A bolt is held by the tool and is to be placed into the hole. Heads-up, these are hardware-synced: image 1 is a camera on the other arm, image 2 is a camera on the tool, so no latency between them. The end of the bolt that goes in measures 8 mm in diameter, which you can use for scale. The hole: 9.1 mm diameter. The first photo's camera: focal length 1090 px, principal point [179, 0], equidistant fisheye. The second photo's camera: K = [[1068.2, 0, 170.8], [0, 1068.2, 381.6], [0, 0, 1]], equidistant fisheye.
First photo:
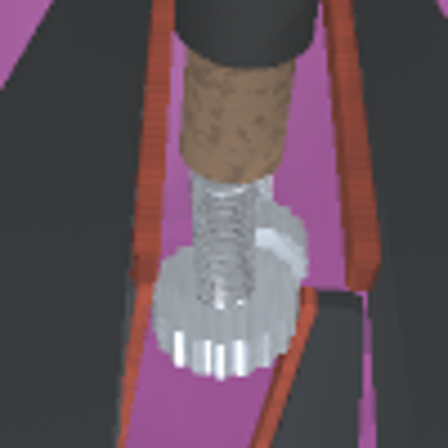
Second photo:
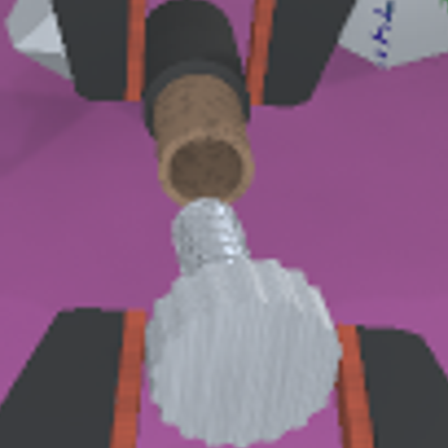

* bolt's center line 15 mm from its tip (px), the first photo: [224, 260]
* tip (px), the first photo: [223, 170]
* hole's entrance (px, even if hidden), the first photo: [231, 150]
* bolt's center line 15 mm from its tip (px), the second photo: [227, 303]
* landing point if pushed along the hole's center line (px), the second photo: [201, 197]
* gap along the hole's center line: 6.3 mm
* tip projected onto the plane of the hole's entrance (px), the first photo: [228, 128]
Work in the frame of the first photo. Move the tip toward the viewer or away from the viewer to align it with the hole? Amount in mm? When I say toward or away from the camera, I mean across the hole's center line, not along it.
toward, 3.8 mm
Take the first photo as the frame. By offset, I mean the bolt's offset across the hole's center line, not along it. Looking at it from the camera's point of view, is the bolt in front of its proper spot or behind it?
behind
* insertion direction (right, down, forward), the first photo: [0.05, -0.85, -0.52]
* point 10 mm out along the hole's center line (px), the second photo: [212, 214]
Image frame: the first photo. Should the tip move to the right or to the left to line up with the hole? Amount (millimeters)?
right, 0.6 mm
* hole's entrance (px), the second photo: [206, 170]
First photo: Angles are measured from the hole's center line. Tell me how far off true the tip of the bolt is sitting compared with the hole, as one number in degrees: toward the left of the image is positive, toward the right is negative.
5°
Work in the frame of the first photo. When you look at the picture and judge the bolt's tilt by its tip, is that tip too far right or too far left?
The tip is too far left.
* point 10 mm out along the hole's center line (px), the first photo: [224, 215]
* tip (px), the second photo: [205, 226]
